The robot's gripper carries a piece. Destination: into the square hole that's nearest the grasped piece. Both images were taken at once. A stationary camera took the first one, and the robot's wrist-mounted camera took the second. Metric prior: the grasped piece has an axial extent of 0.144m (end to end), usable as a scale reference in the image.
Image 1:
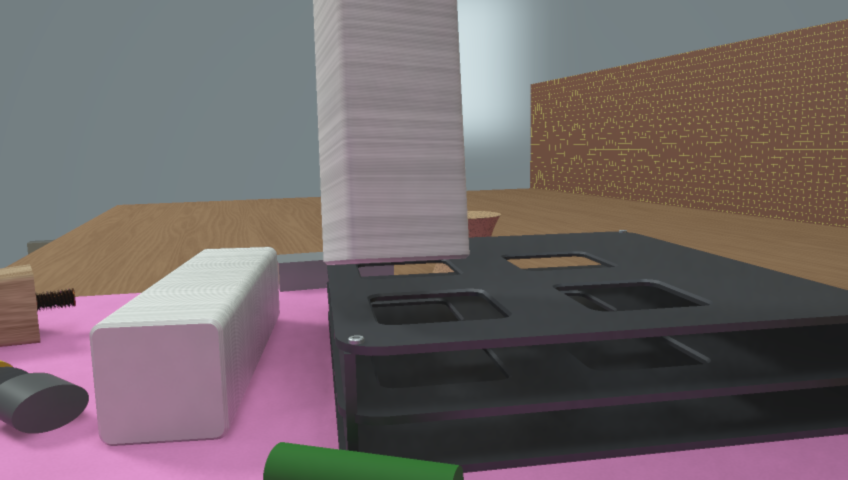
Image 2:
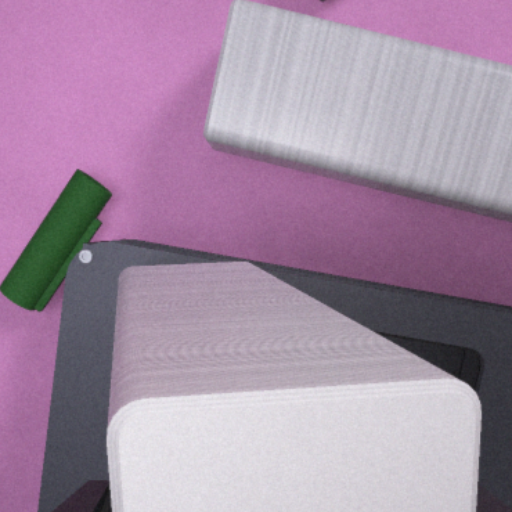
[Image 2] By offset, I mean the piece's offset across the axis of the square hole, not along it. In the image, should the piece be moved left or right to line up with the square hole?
Left

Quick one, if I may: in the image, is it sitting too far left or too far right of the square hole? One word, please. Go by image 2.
right

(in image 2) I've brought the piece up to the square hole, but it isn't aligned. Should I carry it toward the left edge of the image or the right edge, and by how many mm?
The left edge, 3 mm

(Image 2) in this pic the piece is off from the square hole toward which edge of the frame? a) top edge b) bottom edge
a

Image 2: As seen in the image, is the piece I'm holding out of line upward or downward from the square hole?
upward

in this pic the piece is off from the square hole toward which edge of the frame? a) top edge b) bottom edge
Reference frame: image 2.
a

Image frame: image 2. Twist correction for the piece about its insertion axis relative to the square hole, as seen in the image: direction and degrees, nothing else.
clockwise 12°

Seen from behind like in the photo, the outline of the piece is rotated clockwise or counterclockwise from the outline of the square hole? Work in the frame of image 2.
counterclockwise

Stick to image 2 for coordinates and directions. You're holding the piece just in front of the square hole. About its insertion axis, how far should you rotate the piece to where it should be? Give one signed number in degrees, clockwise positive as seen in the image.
+12°

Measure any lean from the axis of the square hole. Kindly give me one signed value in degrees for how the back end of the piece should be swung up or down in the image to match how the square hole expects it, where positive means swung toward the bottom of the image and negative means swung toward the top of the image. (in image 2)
-2°

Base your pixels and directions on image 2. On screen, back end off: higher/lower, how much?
Lower, 2°

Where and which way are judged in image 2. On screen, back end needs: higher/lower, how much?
Higher, 2°

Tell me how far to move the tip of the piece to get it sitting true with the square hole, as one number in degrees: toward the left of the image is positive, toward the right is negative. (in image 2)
-10°

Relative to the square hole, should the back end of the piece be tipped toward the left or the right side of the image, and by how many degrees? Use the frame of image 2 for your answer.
Toward the left side, 10 degrees

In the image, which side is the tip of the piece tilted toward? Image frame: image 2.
Left
